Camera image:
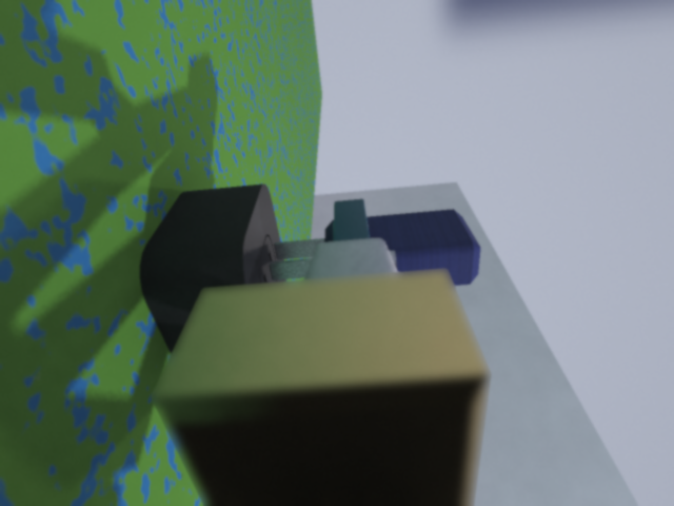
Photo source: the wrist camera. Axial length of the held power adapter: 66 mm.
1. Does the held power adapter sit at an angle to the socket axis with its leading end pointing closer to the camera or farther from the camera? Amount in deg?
0 degrees
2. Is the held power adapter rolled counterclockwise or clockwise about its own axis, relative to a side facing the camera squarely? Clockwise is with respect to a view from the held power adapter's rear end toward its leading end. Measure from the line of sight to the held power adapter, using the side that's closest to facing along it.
counterclockwise
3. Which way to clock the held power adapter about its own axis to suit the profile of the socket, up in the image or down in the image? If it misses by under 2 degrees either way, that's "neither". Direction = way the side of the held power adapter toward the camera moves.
down
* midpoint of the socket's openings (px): (269, 272)
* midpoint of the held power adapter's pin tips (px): (273, 260)
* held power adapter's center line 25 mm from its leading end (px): (346, 254)
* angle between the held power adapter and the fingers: 90 degrees
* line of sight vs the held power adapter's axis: 78 degrees
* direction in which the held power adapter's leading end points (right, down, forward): [-1.00, 0.08, 0.05]
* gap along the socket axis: 1.7 mm
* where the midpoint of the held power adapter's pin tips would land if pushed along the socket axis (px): (268, 261)
